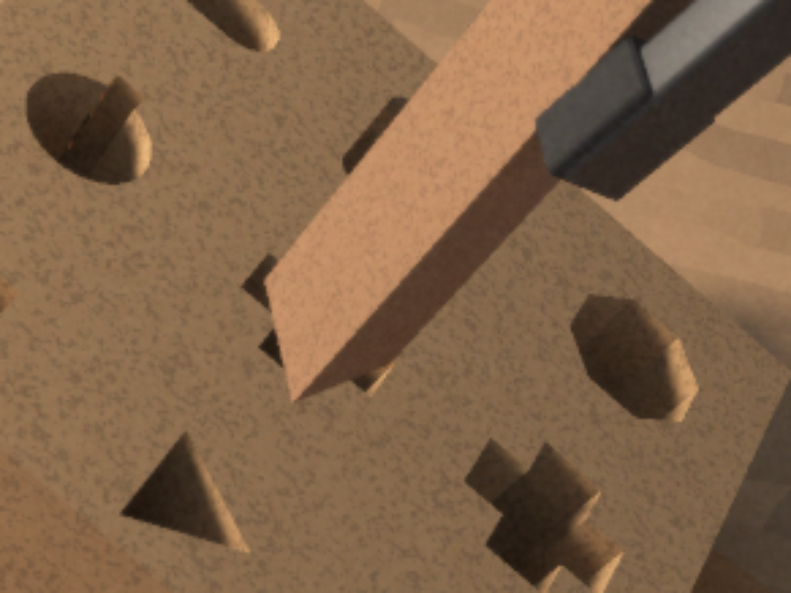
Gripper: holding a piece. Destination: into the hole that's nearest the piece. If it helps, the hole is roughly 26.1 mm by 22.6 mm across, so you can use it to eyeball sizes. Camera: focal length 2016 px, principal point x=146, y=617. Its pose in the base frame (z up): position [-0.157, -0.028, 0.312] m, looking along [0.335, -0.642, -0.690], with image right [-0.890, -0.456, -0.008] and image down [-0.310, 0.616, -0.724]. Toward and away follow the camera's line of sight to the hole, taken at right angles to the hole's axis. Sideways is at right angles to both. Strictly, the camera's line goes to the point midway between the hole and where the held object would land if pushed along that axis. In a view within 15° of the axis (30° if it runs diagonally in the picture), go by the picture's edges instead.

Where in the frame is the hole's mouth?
x=185, y=498

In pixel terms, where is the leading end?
x=313, y=352

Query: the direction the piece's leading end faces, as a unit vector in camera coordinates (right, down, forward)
[-0.46, 0.50, 0.73]

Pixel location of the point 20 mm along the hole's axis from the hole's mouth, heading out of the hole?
x=240, y=438

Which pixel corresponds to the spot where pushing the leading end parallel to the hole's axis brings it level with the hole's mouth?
x=202, y=473

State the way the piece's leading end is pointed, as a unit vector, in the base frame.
[0.50, 0.05, -0.86]

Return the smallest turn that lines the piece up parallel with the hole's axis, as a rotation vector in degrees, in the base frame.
[-3, -1, -2]

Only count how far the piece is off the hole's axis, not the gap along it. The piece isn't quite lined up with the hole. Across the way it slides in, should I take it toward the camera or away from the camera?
toward

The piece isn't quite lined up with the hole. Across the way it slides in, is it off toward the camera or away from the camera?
away

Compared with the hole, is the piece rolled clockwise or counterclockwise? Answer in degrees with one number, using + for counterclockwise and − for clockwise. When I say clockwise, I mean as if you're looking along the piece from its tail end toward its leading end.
39

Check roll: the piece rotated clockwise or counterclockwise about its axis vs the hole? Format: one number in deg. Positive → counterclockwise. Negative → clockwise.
39

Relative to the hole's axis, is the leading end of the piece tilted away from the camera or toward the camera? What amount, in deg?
Toward, 3°

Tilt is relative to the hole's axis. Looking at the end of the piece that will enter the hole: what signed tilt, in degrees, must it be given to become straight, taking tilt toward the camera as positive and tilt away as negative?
-3°

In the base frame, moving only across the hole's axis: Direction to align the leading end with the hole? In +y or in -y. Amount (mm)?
+y, 7.4 mm
